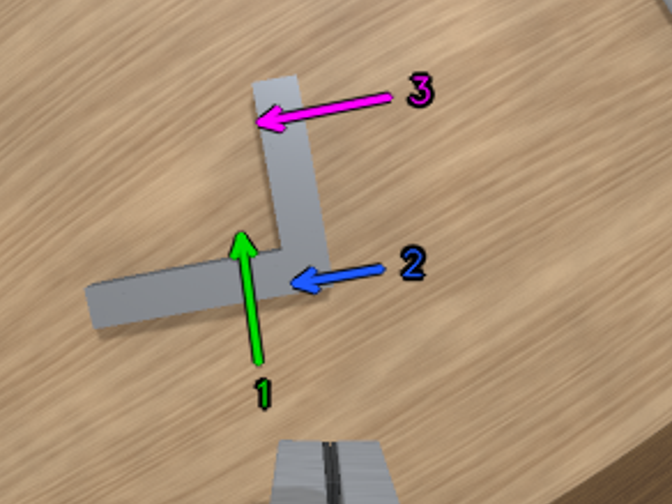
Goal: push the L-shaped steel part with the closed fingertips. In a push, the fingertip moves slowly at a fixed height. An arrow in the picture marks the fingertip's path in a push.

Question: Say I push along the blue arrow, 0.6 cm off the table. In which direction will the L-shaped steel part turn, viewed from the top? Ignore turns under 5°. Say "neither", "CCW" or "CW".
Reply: CW

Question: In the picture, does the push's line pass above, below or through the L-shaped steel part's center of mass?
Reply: Below it

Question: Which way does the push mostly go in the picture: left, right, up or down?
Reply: left

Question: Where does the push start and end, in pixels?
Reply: From (380, 268) to (296, 283)
